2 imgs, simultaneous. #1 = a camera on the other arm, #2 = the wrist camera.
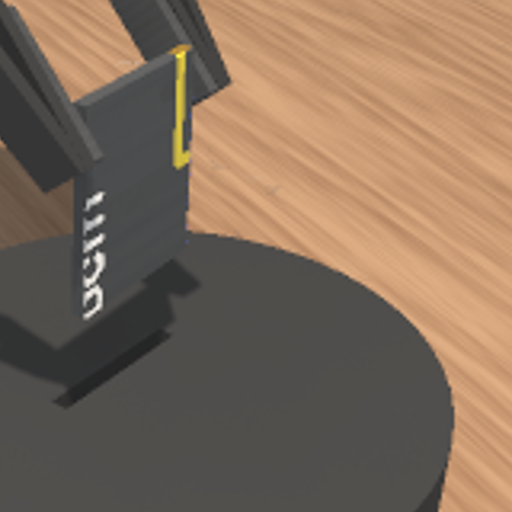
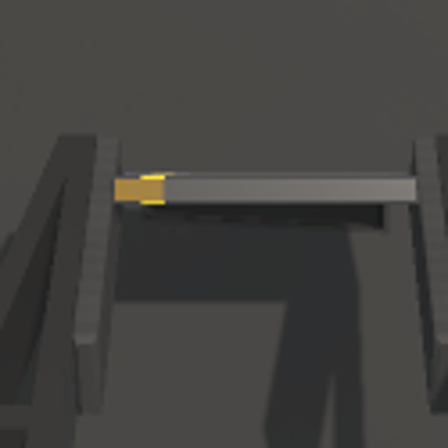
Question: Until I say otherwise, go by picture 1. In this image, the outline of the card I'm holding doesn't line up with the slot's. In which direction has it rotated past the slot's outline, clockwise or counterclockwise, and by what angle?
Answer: Counterclockwise, 2.6°.

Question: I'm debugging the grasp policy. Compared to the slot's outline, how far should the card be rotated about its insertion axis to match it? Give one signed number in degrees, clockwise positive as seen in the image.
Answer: 2.6°

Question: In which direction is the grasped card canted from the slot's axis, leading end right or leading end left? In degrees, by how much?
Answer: 1.0 degrees left

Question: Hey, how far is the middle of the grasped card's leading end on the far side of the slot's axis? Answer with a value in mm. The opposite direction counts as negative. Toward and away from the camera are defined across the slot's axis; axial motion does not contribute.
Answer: -2.0

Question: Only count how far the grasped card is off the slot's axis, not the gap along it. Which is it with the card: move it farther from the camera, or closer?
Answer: Move it farther from the camera, 2.0 mm.

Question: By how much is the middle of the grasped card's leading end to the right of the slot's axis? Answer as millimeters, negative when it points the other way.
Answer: 2.3

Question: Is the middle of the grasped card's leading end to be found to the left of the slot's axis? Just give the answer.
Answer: no

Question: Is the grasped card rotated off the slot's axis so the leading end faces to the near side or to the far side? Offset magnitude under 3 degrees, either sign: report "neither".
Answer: neither

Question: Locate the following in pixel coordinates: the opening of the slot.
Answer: (114,364)

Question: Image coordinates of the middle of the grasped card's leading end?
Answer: (131,281)

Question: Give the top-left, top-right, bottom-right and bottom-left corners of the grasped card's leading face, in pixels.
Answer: (72,315), (174,245), (186,249), (84,320)

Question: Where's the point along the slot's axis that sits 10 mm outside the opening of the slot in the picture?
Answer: (115,308)

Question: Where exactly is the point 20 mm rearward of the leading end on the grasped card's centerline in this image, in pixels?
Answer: (134,154)

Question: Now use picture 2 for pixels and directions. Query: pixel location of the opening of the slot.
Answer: (265,209)

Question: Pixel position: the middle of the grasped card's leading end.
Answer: (267,184)

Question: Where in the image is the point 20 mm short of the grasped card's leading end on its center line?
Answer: (266,187)

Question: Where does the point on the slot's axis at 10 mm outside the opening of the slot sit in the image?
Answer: (264,214)

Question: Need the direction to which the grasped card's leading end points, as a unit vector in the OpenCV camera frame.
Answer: [0.01, 0.22, 0.98]

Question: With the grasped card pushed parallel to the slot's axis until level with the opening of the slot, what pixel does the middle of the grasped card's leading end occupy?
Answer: (267,179)

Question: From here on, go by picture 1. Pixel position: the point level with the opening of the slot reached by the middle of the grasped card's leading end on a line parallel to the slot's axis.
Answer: (130,373)
